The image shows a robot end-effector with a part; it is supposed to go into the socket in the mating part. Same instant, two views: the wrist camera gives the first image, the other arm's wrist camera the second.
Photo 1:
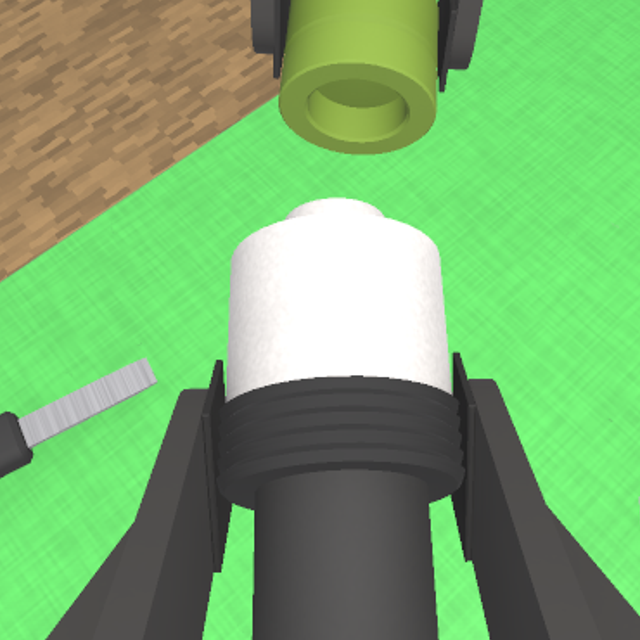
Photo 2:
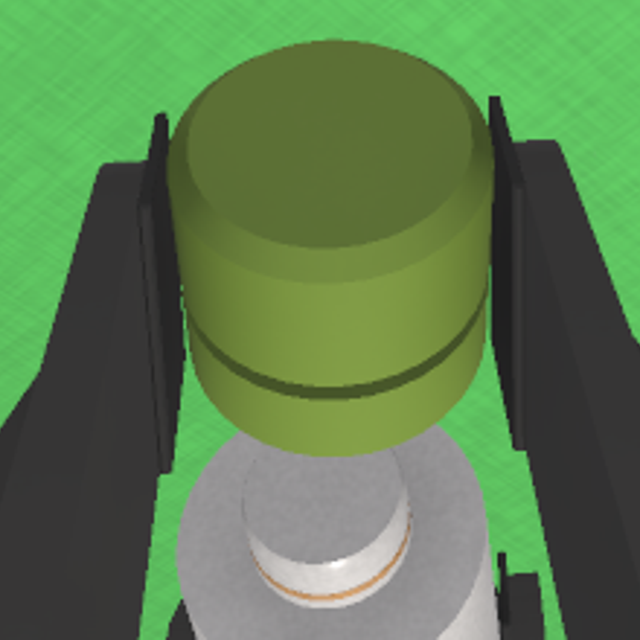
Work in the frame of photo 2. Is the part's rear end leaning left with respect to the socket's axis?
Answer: No
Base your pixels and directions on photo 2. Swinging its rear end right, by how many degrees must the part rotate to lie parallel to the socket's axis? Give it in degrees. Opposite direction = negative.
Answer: -5
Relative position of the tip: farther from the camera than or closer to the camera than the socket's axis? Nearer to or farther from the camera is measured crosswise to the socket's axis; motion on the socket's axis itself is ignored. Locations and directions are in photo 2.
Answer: Closer
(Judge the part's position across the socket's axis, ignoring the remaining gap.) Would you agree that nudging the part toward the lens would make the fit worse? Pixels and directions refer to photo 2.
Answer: Yes
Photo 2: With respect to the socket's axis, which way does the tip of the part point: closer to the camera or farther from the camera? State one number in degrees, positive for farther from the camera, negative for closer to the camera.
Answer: 0
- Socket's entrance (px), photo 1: (357, 112)
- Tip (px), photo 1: (335, 223)
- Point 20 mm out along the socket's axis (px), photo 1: (349, 216)
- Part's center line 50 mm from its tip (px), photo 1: (343, 569)
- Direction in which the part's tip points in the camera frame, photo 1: [-0.04, -0.87, 0.49]
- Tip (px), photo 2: (322, 487)
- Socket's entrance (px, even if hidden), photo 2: (338, 326)
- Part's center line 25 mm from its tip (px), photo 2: (351, 623)
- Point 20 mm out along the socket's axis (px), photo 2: (343, 458)
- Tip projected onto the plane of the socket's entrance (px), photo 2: (313, 342)
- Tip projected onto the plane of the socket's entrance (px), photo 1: (344, 105)
